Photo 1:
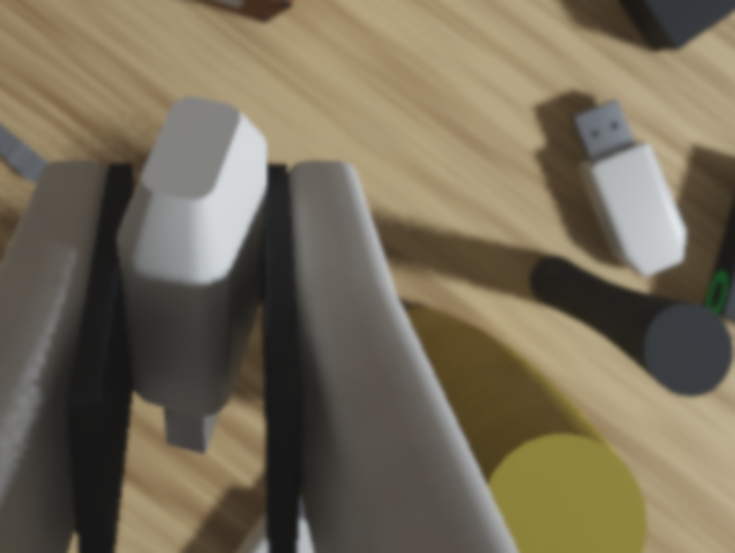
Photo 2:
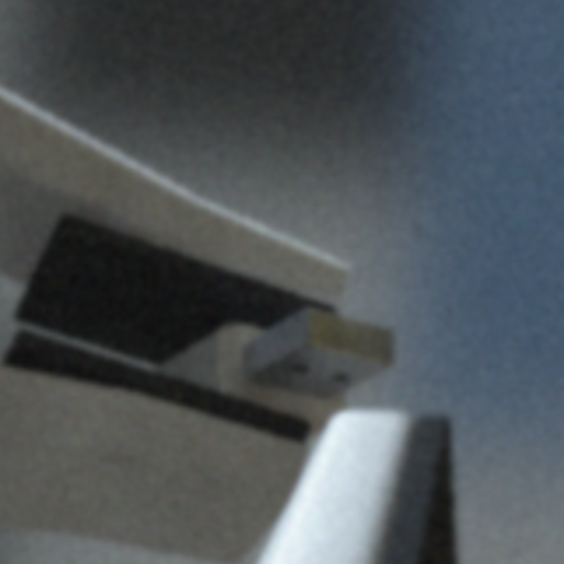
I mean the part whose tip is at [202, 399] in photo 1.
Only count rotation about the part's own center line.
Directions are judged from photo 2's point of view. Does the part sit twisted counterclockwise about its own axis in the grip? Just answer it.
Yes

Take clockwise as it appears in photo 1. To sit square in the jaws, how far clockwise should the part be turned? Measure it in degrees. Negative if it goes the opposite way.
-16

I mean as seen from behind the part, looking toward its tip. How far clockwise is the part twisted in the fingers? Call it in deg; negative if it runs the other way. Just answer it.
16

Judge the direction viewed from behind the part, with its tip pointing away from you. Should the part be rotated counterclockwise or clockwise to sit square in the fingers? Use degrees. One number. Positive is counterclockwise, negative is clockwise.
16
